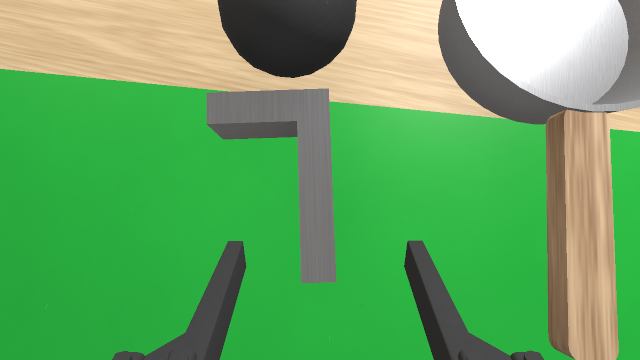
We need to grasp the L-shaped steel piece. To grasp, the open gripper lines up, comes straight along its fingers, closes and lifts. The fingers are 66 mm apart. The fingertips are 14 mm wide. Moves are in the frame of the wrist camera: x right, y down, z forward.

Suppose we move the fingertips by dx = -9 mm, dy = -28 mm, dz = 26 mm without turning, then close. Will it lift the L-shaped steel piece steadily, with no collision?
No.

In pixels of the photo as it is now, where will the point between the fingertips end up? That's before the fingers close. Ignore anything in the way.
(305, 185)

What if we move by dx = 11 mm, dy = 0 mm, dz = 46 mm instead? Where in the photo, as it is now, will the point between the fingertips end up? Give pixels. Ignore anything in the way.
(345, 236)

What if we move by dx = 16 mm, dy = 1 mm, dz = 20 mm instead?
(359, 246)
